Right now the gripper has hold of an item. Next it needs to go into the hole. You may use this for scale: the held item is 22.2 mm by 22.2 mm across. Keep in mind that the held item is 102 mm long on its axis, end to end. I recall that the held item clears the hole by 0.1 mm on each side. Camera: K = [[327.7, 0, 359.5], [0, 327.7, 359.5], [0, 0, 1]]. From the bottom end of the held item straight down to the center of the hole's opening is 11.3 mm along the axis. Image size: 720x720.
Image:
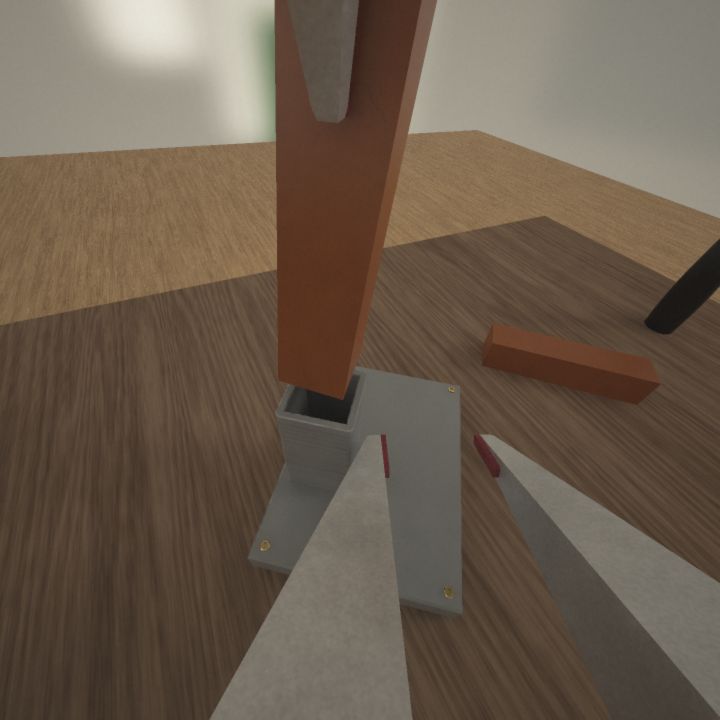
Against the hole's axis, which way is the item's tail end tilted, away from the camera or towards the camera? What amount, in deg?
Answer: 3 degrees away
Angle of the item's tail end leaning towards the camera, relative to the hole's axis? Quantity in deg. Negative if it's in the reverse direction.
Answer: -3
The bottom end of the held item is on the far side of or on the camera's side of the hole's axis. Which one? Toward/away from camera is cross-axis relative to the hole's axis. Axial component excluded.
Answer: far side
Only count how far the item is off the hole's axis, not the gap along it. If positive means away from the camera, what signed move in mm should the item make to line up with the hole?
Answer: -2.0 mm
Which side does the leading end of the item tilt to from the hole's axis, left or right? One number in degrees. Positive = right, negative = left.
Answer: -6
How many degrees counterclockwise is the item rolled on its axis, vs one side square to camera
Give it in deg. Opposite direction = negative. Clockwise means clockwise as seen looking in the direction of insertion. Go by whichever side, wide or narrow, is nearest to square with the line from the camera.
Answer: -14
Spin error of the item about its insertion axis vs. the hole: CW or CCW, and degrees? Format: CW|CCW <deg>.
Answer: CW 2
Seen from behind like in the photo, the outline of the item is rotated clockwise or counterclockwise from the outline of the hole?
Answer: clockwise
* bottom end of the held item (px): (321, 367)
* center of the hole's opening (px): (323, 392)
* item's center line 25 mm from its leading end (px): (328, 309)
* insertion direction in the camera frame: [-0.06, 0.69, 0.72]
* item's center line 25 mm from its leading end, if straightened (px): (319, 311)
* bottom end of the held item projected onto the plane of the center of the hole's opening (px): (322, 388)
